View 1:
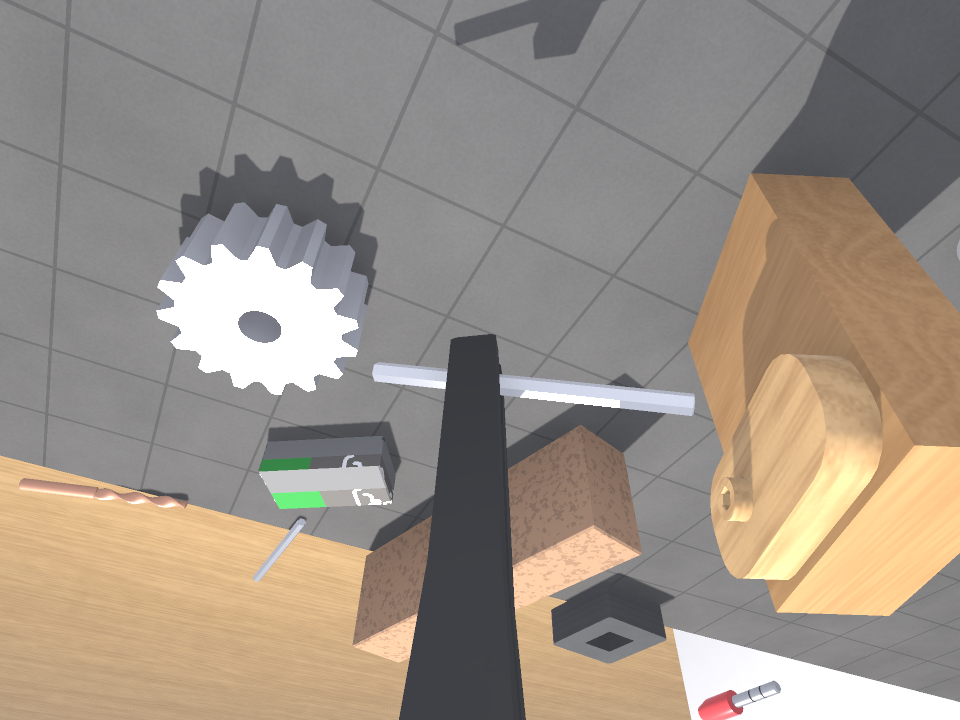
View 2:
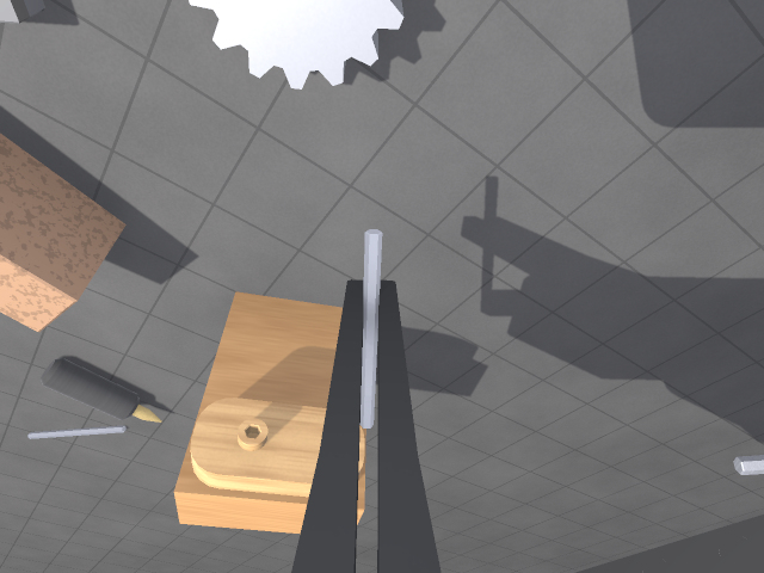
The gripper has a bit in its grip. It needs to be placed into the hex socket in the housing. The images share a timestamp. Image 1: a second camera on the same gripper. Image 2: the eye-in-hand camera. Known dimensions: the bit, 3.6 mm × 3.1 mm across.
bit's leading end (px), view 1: (694, 404)
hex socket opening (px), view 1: (725, 498)
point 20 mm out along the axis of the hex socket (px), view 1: (621, 494)
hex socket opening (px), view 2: (252, 431)
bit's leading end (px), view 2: (366, 424)
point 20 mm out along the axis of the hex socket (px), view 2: (255, 390)
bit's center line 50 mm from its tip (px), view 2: (373, 249)
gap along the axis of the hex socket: 15.0 mm
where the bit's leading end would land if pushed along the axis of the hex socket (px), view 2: (356, 452)
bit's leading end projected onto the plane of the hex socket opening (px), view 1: (789, 408)
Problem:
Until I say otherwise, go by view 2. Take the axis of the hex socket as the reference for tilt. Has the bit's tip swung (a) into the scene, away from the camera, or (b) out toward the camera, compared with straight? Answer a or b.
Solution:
b
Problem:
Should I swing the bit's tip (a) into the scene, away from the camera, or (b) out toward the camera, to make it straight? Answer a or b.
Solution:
a
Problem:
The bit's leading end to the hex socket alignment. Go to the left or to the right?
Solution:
left
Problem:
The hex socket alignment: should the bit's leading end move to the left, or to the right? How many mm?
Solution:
left, 29.4 mm
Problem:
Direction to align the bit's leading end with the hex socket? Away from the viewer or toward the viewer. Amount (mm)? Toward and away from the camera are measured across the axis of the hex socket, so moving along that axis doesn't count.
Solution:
away, 0.6 mm
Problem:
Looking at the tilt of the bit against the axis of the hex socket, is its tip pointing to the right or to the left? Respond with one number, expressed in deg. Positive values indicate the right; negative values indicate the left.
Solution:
11
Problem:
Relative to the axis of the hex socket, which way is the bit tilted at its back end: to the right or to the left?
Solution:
left
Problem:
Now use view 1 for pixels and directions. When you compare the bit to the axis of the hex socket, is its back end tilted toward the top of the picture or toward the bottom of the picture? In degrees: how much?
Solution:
up, 5 deg
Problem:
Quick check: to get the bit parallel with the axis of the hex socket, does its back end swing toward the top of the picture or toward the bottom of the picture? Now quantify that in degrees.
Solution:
down, 5 deg
